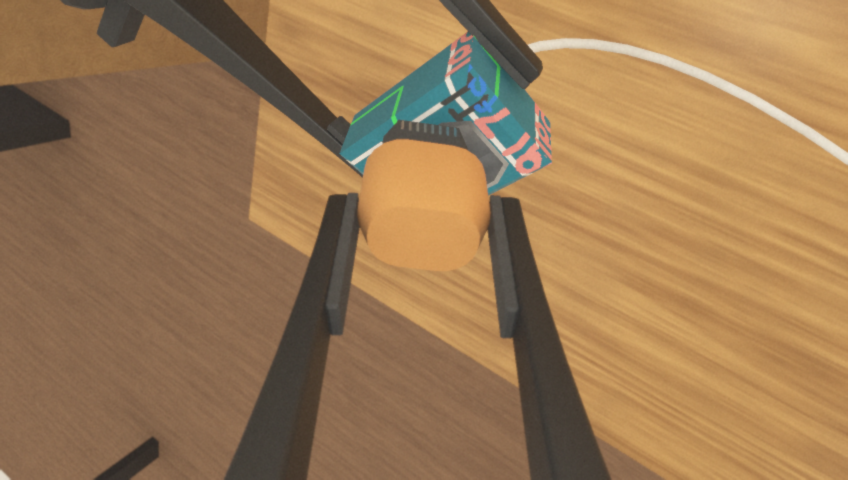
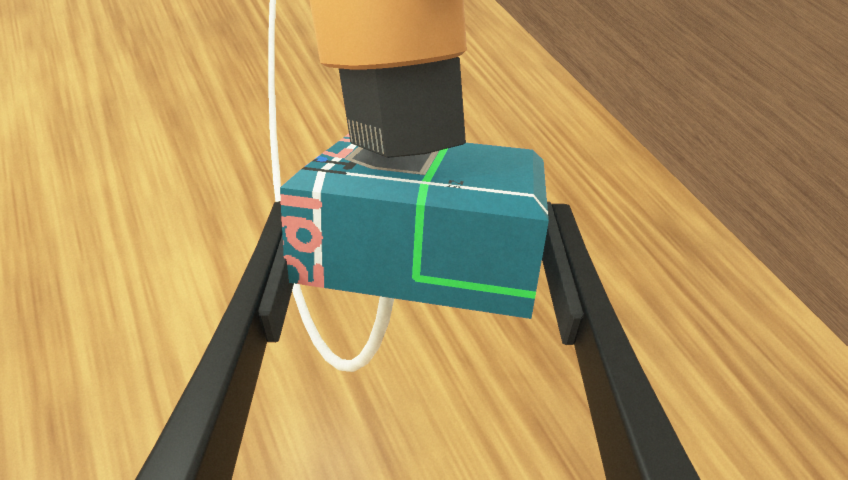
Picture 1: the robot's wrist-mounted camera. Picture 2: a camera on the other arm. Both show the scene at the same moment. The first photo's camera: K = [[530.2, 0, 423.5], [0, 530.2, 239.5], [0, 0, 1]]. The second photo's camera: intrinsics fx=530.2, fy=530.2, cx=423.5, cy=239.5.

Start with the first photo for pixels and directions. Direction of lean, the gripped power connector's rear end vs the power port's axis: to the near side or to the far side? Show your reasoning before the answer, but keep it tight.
Leading end at (425, 146)
30 mm back along its center line: (423, 238)
If it were straight, that would be at (402, 250)
The difference has a component of 13.8 px to the near side
At about 3.75 px/mm, that's 13.8 / 3.75 = 3.7 mm
Its rear end leans asin(3.7 / 30) = 7° that way, so its leading end points to the far side
Final answer: near side

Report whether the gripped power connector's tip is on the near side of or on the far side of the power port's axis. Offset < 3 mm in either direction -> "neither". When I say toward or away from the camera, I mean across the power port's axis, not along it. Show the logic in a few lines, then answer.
The first photo: leading end at (425, 146), power port at (465, 157)
The second photo: leading end at (401, 143), power port at (396, 152)
Let g be the gap along the axis, d the offset away from the first photo's camera, and s the offset to the right in the first photo
s ≈ -9.2 mm
In the first photo it looks -1.2 mm out along the axis: 0.63 g + 0.78 d + 0.05 s = -1.2
In the second photo it looks 1.4 mm out along the axis: 0.96 g + 0.14 d + 0.24 s = 1.4
Solving: g = 4.4 mm, d = -4.5 mm
Final answer: near side

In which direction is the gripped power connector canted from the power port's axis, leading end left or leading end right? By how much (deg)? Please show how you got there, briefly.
Leading end at (425, 146)
30 mm back along its center line: (423, 238)
If it were straight, that would be at (402, 250)
The difference has a component of 19.2 px right
At about 5.71 px/mm, that's 19.2 / 5.71 = 3.4 mm
Its rear end leans asin(3.4 / 30) = 7° that way, so its leading end points left
Final answer: 7 degrees left

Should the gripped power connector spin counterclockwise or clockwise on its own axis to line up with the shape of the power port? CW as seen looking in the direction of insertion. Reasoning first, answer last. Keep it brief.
Across its leading end, its midline runs from (383, 140) to (466, 151)
Matched to the power port, that would run from (396, 117) to (451, 173)
So it's rolled about 41° counterclockwise
Final answer: clockwise
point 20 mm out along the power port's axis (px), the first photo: (457, 219)
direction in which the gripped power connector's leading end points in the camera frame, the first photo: [0.01, -0.66, 0.75]
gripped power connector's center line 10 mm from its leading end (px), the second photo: (392, 74)
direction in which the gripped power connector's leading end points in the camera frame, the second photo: [0.10, 0.91, 0.40]
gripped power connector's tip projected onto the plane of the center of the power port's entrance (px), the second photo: (400, 171)
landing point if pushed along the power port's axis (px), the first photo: (427, 133)

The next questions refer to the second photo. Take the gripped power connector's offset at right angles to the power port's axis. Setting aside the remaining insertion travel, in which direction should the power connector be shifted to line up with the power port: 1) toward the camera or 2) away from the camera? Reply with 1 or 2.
2

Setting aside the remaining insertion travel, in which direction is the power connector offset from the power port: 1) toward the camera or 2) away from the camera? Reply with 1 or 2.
1
